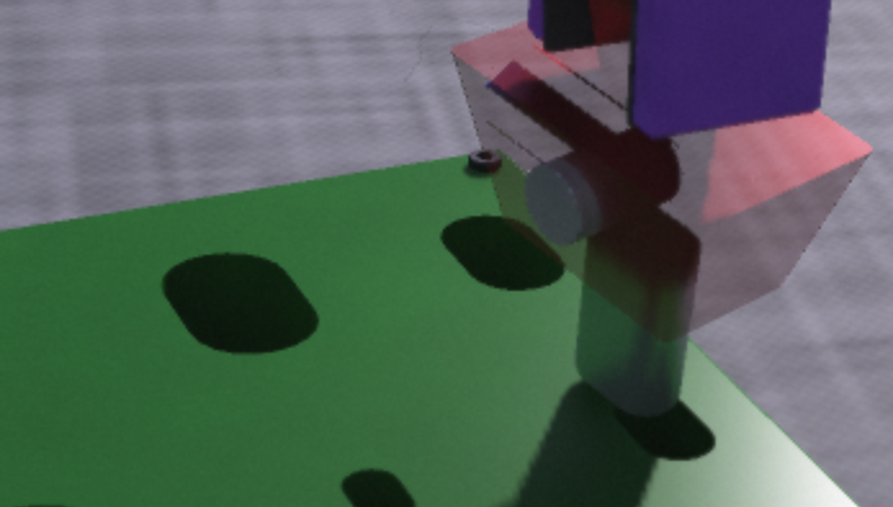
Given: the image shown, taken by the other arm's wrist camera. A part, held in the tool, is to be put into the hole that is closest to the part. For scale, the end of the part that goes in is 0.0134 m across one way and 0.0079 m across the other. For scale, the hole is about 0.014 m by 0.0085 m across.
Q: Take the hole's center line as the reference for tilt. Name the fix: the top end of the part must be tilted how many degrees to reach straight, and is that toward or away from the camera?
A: 8 degrees away from the camera

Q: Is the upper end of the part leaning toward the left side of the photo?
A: No

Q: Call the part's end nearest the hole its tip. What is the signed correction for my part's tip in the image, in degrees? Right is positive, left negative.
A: 4°

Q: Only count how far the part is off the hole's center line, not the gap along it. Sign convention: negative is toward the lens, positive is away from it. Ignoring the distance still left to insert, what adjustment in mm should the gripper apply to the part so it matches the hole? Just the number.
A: -7

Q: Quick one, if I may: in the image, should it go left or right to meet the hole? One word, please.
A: right

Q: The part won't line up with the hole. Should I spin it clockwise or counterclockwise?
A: Spin it 16° clockwise.

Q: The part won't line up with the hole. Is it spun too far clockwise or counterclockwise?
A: It's spun 16° too far counterclockwise.
